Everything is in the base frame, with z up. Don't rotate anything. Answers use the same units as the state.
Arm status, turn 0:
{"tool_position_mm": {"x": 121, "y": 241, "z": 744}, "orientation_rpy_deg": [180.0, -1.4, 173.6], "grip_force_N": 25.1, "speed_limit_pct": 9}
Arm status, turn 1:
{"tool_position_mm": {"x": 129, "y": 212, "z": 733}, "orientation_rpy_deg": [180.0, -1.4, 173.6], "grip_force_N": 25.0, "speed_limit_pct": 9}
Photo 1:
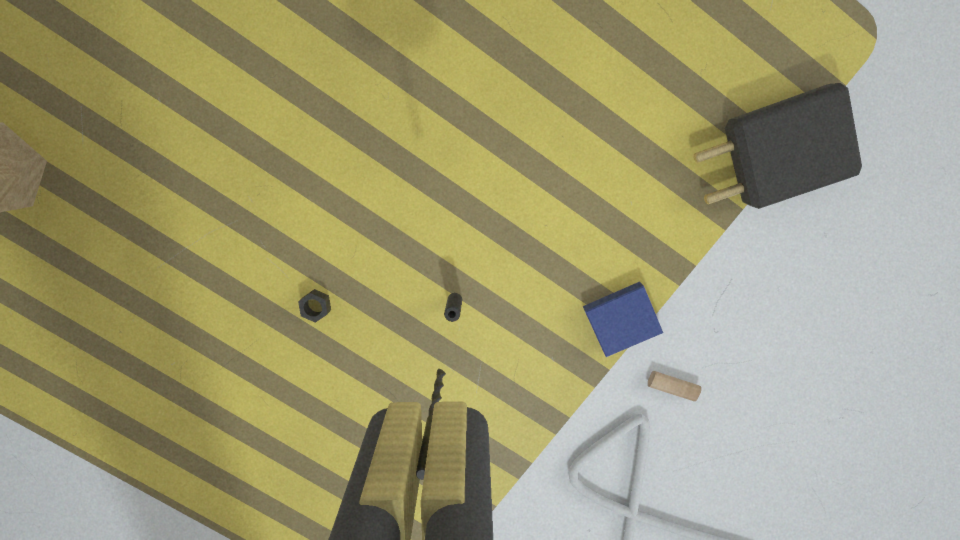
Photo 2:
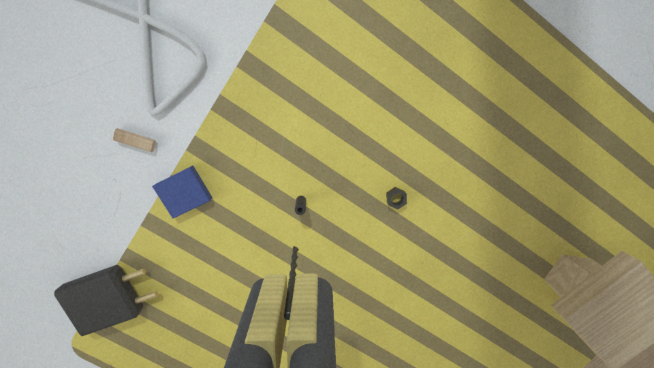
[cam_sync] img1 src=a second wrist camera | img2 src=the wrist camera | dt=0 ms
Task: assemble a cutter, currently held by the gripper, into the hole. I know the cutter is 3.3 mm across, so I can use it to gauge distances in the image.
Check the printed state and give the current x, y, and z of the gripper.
{"x": 129, "y": 212, "z": 733}
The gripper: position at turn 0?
{"x": 121, "y": 241, "z": 744}
